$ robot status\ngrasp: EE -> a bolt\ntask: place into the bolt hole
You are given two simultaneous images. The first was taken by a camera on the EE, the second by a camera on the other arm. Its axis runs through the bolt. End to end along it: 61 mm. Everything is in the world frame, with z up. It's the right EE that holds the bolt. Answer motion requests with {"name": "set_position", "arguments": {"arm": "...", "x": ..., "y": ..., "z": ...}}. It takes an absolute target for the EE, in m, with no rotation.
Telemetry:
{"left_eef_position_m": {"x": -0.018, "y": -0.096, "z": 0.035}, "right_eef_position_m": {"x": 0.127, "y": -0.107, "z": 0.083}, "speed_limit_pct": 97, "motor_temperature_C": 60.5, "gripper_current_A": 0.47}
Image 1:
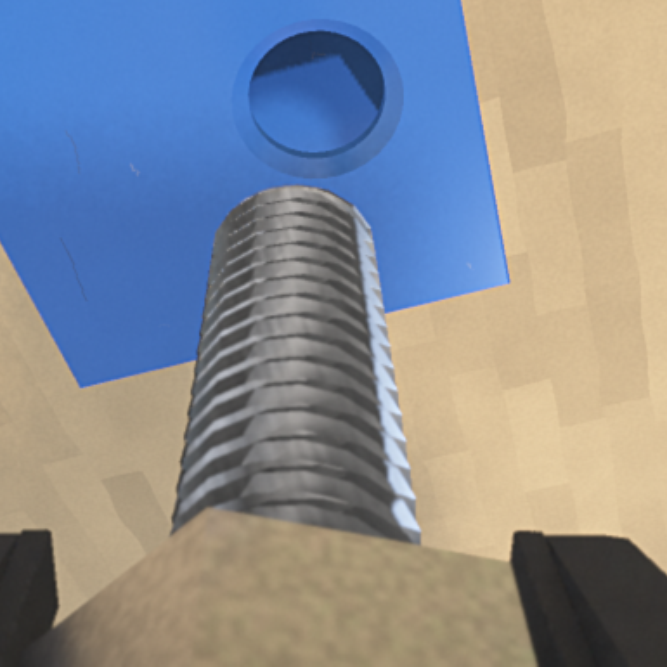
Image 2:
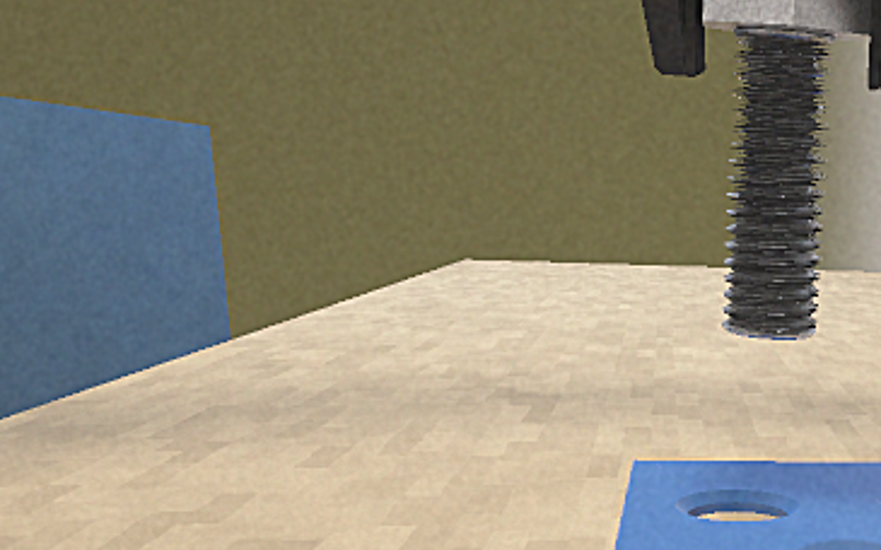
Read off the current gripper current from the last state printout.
0.47 A
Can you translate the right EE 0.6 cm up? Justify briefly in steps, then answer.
Now at {"x": 0.127, "y": -0.107, "z": 0.083}
Move by {"x": 0.000, "y": 0.000, "z": 0.006}
x: 0.127 + 0.000 = 0.127
y: -0.107 + 0.000 = -0.107
z: 0.083 + 0.006 = 0.089
So: {"name": "set_position", "arguments": {"arm": "right", "x": 0.127, "y": -0.107, "z": 0.089}}
